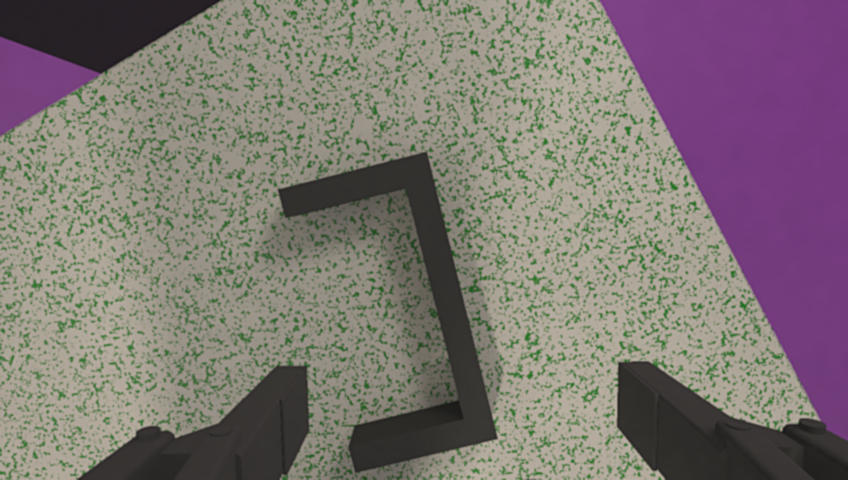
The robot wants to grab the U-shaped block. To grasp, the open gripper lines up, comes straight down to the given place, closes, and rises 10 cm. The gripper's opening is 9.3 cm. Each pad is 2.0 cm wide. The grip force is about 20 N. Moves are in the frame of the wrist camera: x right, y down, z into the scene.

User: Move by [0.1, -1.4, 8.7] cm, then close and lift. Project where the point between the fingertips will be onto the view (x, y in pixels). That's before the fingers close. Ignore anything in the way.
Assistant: [450, 310]

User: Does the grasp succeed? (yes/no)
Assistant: no

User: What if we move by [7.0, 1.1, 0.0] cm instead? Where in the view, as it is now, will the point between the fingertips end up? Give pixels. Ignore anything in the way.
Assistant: [694, 431]

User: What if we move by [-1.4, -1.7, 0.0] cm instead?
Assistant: [416, 339]

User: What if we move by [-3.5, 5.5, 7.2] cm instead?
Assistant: [371, 472]

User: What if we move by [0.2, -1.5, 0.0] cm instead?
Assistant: [468, 346]
